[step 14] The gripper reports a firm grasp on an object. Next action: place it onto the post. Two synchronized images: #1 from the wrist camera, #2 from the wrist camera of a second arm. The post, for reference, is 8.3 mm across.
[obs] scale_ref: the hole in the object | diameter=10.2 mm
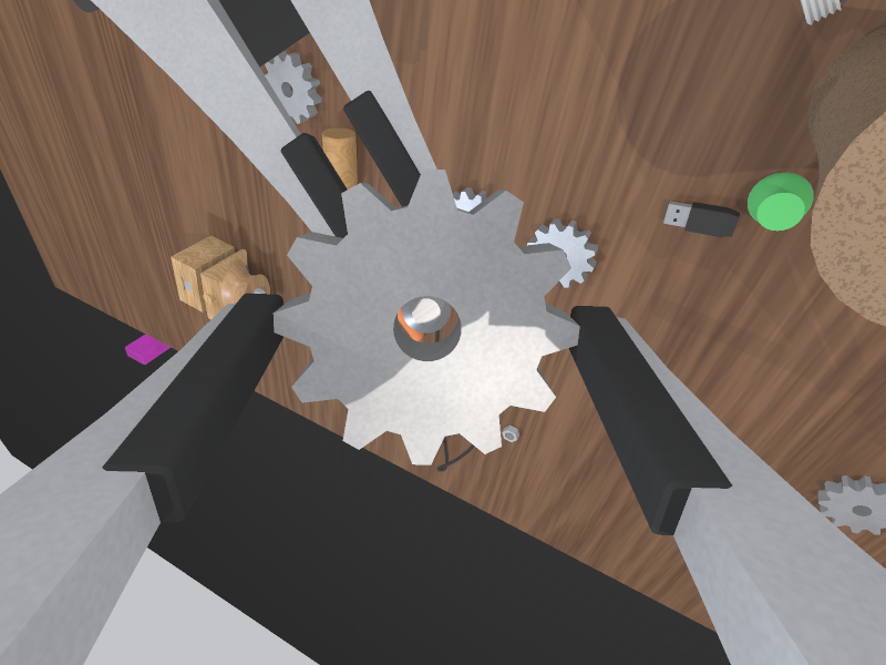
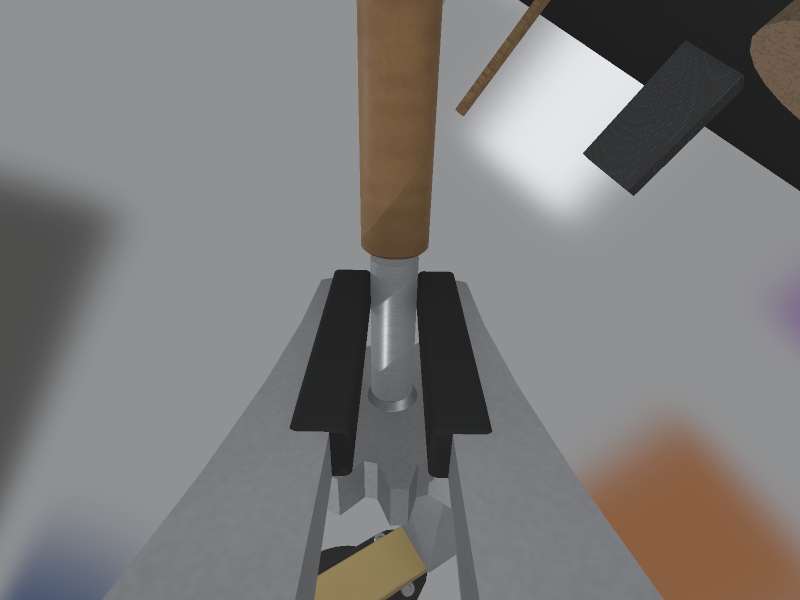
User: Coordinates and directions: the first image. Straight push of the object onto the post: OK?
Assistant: Yes. It's lined up and straight, so guide it straight on.
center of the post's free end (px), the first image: [426, 312]
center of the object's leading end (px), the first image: [427, 314]
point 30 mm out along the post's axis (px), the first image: [422, 377]
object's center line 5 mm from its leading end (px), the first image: [427, 321]
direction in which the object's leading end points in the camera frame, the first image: [-0.01, -0.28, 0.96]
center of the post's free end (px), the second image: [391, 394]
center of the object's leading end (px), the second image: [392, 394]
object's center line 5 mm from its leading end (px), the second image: [392, 412]
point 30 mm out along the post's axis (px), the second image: [389, 493]
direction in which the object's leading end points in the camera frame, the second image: [0.02, -0.87, -0.49]
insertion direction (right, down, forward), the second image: [0.02, -0.87, -0.48]
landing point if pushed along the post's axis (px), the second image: [392, 393]
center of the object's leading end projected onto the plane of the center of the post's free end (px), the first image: [427, 313]

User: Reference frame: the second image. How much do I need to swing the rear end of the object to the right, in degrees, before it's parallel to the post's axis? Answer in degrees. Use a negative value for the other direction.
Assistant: 0
